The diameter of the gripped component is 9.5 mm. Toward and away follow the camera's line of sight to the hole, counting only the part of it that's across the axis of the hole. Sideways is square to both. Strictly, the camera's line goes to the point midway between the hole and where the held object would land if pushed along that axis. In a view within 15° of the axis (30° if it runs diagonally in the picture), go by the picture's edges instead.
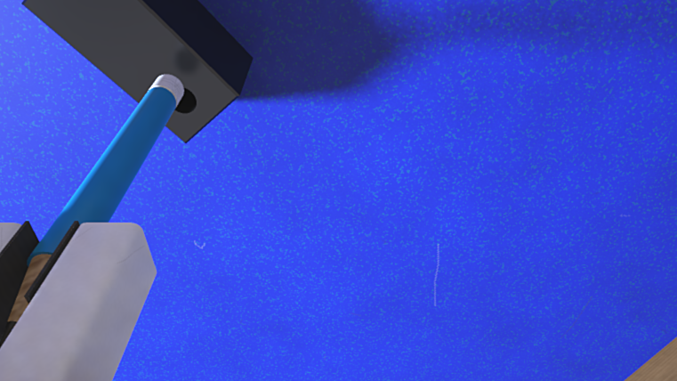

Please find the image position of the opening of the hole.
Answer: (182, 100)
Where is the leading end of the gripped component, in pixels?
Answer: (170, 86)
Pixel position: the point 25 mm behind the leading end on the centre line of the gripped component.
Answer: (148, 120)
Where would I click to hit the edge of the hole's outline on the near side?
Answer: (188, 89)
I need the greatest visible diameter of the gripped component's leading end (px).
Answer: 24 px
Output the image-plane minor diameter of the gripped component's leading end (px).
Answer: 19 px
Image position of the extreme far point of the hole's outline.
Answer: (176, 110)
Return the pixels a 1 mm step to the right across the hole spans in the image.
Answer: 2.9
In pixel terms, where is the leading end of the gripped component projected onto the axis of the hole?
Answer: (174, 113)
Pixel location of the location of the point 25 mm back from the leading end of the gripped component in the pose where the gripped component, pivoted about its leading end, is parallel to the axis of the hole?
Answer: (149, 120)
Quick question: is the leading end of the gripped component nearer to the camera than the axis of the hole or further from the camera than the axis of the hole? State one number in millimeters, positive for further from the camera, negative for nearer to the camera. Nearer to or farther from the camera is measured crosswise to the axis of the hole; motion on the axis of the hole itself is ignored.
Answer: -8
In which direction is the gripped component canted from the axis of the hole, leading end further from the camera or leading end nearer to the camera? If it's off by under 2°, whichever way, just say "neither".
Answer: neither
